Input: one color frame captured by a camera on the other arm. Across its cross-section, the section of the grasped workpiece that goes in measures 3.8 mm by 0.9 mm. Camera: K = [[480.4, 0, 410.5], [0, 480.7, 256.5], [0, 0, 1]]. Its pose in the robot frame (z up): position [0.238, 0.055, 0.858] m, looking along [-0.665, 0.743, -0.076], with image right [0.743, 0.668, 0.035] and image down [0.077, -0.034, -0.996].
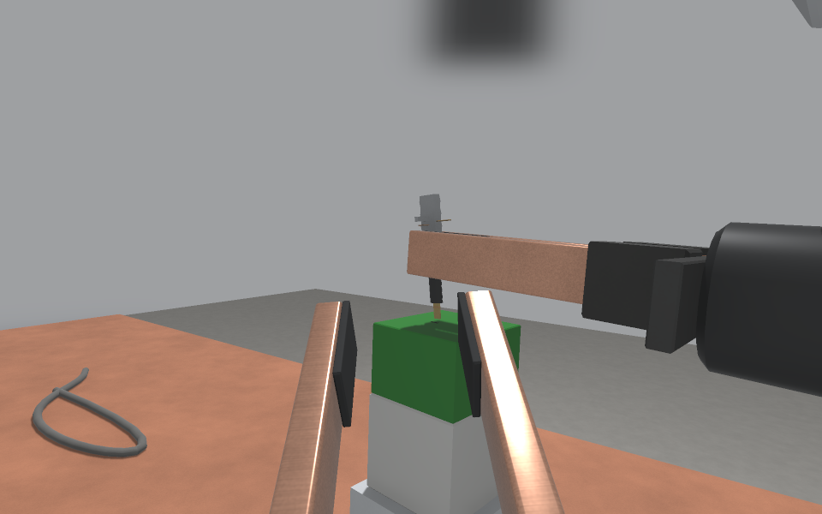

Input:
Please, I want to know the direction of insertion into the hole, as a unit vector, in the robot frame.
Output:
[0.00, 0.00, -1.00]

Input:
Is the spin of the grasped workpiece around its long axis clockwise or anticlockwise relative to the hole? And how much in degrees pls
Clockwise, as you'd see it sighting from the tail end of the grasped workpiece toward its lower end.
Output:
Can't tell exactly from this view: somewhere between 23° clockwise and 35° anticlockwise. A closer look or another angle would help.

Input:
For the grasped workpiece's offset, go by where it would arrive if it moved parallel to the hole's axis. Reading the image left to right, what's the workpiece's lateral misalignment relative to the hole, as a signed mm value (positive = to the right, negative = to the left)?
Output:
+1.4 mm

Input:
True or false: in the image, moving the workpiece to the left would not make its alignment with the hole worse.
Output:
True

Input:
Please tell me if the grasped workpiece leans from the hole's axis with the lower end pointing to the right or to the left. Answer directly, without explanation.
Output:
Right

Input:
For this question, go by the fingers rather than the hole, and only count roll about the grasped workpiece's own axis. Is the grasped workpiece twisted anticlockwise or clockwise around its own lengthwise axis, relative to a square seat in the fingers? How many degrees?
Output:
Unclear from this view: somewhere between 15° clockwise and 43° anticlockwise. I'd look again from closer, or from another side.

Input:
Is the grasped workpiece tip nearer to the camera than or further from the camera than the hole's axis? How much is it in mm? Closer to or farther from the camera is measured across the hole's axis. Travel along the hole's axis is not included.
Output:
Can't tell exactly from this view: somewhere between 5.0 mm nearer and 5.0 mm further. I'd look again from closer, or from another side.

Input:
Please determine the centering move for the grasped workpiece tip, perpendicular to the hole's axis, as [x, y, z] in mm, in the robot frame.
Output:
[-1.8, 0.0, 0.0]

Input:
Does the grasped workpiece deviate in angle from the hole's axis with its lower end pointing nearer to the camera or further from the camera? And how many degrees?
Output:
1° nearer

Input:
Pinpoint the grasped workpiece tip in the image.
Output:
[437, 318]

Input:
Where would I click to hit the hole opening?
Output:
[434, 322]

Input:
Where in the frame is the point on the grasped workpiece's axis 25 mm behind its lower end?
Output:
[434, 265]

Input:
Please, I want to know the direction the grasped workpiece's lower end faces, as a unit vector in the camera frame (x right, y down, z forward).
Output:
[0.07, 1.00, 0.05]

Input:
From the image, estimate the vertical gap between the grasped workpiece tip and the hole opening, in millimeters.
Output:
2.0

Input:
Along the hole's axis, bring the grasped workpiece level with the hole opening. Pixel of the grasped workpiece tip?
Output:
[437, 322]
